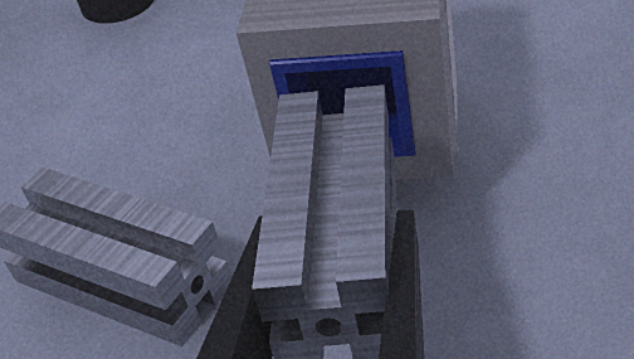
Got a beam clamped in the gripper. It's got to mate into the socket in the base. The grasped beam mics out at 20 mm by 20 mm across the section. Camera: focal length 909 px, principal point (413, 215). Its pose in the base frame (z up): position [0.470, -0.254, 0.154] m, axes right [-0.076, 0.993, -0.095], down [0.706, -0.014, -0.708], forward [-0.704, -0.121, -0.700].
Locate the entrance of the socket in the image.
(345, 112)
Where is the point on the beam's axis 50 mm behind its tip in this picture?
(329, 326)
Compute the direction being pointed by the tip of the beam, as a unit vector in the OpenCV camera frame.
[-0.03, -0.67, 0.74]
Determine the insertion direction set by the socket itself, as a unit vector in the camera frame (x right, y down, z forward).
[0.02, -0.70, 0.71]
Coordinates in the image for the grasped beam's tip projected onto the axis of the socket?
(340, 150)
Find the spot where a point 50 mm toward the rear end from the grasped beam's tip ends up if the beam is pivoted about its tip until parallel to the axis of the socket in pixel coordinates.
(314, 334)
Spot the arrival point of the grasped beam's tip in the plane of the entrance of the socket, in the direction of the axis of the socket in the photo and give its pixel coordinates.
(344, 93)
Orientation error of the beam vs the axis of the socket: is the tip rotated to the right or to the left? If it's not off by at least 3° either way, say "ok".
ok
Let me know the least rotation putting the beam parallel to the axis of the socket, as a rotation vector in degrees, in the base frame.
[0, 2, -3]
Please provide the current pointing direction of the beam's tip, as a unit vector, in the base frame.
[-0.99, -0.11, -0.04]
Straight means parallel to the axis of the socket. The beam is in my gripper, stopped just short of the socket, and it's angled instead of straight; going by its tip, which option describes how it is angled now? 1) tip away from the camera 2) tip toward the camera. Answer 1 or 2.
1
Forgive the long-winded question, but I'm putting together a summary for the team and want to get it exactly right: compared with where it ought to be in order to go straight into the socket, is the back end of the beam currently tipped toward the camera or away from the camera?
Toward
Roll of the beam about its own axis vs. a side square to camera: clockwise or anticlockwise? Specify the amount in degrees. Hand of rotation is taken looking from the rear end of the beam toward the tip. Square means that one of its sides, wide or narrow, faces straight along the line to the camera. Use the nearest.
Anticlockwise, 11°
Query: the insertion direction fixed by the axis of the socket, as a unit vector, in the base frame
[-1.00, -0.06, 0.00]
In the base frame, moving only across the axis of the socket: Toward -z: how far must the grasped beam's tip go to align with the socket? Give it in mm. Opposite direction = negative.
4.7
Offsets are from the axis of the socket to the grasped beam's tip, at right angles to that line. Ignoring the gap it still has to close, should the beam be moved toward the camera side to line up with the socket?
No
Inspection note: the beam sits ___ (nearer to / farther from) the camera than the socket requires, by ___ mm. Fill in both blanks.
Nearer to, 4.7 mm
